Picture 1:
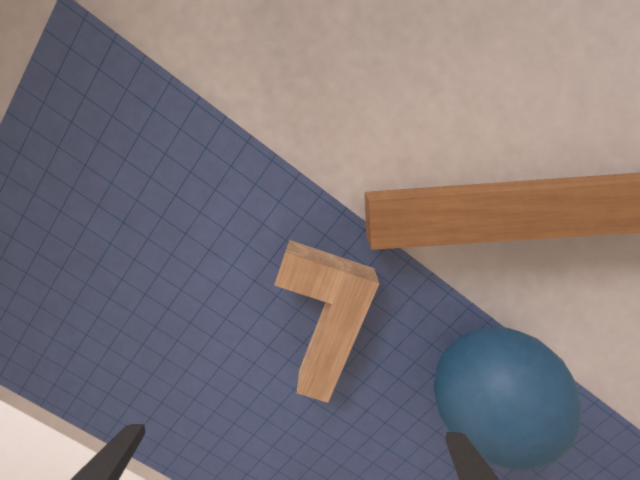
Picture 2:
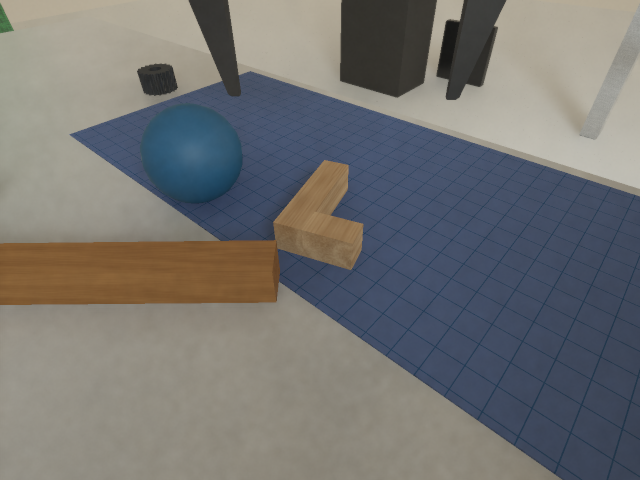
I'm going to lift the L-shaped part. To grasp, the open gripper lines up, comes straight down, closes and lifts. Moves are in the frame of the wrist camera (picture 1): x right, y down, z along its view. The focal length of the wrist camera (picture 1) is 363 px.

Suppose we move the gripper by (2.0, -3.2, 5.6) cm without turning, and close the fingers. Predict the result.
It's held firmly, and lifts cleanly.
